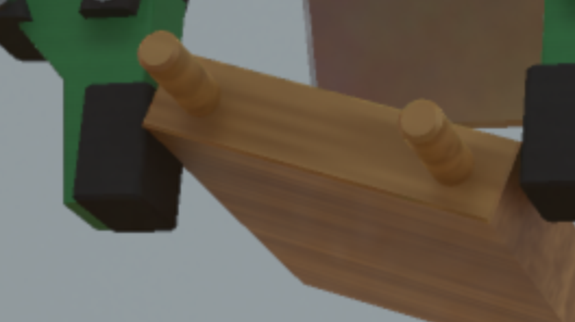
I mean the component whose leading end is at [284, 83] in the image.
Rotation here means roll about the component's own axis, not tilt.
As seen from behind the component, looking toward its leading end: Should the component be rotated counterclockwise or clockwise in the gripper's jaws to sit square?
clockwise
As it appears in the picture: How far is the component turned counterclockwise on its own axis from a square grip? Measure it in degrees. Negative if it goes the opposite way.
-17.1
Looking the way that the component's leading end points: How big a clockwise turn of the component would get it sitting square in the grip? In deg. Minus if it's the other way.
17.1
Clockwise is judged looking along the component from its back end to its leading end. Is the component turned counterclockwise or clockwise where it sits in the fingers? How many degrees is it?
counterclockwise, 17.1 deg
